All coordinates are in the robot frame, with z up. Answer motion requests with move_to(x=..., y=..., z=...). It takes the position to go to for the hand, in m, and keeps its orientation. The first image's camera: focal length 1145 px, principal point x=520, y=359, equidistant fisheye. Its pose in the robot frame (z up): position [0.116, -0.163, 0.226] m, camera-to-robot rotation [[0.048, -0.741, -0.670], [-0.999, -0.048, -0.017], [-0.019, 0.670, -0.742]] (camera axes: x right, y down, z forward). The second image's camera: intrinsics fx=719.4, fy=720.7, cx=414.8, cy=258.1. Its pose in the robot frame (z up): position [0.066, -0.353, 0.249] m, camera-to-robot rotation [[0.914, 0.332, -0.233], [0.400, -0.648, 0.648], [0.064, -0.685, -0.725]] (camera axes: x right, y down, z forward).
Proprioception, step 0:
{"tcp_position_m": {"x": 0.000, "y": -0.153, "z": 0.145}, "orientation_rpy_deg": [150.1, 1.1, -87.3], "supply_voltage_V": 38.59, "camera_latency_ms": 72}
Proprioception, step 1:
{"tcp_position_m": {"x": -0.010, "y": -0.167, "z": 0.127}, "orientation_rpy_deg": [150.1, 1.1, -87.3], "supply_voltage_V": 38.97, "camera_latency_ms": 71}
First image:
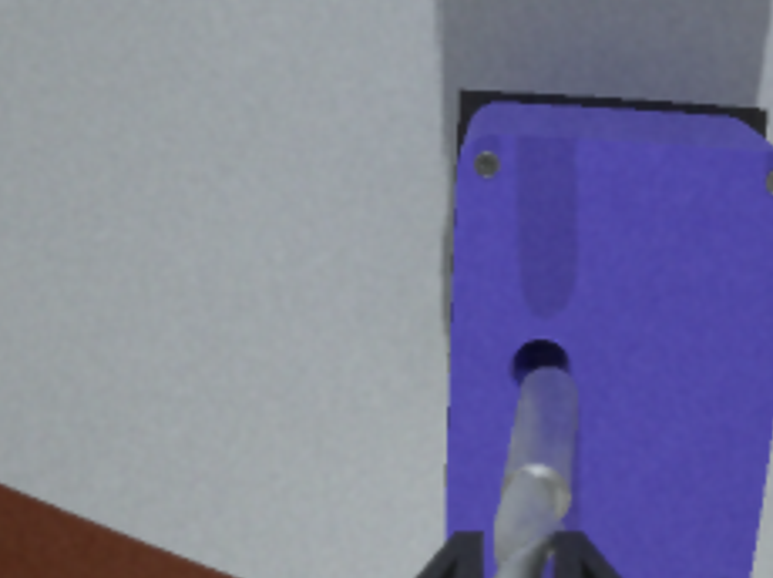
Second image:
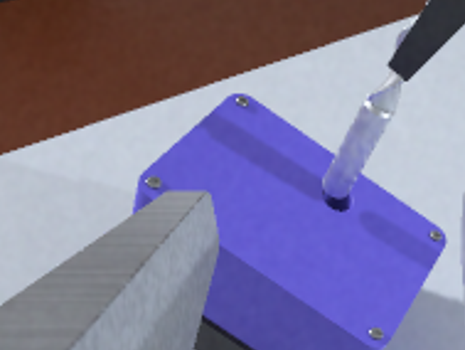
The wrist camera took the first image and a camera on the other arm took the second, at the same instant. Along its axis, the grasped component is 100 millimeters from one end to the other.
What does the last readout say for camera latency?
71 ms

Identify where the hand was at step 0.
{"x": 0.000, "y": -0.153, "z": 0.145}

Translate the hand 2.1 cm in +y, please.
move_to(x=-0.010, y=-0.146, z=0.127)
